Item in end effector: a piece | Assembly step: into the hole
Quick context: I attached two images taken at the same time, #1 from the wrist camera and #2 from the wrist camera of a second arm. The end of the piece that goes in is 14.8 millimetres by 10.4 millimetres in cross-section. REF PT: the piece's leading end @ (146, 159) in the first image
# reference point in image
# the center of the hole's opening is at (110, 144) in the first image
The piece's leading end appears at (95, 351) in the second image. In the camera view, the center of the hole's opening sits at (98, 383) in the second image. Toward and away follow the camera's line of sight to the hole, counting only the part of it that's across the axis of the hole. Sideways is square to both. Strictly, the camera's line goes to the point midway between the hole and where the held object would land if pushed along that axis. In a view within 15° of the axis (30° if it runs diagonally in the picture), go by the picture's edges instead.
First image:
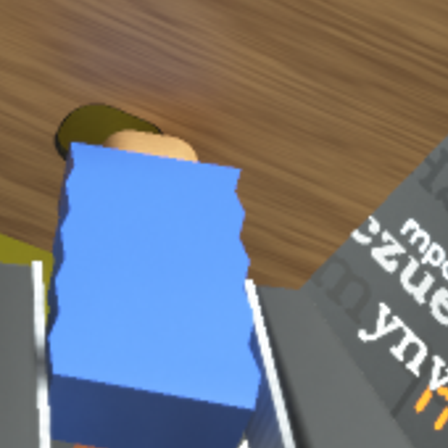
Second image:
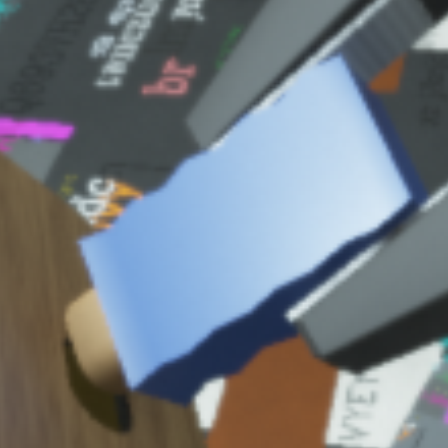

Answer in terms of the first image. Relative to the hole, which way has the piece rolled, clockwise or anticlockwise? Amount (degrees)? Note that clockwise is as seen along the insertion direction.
Anticlockwise, 18 degrees
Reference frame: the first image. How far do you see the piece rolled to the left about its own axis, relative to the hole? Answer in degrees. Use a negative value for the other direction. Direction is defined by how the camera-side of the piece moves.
18
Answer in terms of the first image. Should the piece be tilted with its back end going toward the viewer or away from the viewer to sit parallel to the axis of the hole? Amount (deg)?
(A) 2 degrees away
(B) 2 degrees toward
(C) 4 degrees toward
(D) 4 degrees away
A
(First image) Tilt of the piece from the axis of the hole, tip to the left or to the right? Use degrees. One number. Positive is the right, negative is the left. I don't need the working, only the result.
4
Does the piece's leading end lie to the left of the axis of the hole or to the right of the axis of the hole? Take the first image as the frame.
Right
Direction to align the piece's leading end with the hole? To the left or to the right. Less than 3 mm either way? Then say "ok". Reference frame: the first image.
Left
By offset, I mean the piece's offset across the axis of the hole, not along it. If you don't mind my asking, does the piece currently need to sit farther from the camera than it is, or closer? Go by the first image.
closer
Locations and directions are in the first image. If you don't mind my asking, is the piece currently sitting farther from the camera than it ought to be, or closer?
farther
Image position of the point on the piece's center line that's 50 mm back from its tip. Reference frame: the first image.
(142, 415)
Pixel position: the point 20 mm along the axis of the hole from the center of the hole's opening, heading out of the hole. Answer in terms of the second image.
(205, 301)
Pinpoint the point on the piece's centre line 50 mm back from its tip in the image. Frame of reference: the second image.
(385, 149)
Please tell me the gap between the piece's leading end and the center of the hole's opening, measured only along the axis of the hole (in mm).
1 mm
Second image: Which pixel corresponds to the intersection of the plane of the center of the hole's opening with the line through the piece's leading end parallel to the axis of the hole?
(92, 353)
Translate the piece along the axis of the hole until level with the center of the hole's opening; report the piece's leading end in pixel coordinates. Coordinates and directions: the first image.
(145, 157)
